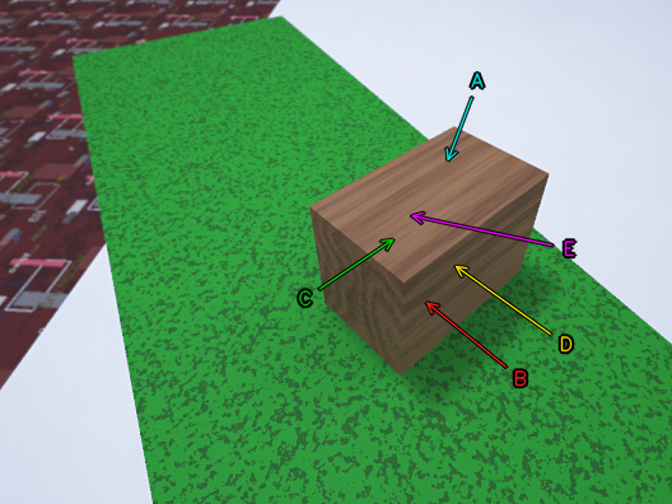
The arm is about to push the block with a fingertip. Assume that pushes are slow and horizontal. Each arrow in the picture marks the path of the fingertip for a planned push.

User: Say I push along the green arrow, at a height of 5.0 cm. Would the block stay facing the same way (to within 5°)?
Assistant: Yes.
